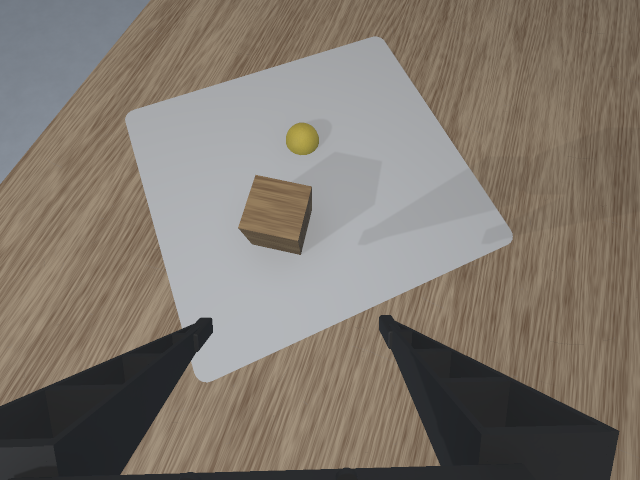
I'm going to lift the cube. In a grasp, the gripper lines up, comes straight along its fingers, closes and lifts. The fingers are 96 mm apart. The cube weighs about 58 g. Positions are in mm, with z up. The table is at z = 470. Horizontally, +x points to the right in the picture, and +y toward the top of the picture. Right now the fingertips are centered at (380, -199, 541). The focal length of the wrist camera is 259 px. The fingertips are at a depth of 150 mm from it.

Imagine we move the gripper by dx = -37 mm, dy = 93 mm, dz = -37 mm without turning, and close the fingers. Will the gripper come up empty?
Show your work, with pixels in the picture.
Open fingertips: (197, 203) and (316, 203)
Their height above the table: 35 mm
Way in: clear.
The fingers overlap it by 14 mm from their tips.
Width at the pads: 45 mm
Once gripped, the pads press on it head-on.
Weight: about 58 g
Center of mass: (279, 217)
The pads can hold that.
Answer: No

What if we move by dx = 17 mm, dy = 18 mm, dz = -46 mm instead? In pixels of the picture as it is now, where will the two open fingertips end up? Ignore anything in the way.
(260, 298) and (384, 297)

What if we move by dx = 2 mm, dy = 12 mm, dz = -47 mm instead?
(240, 306) and (366, 304)
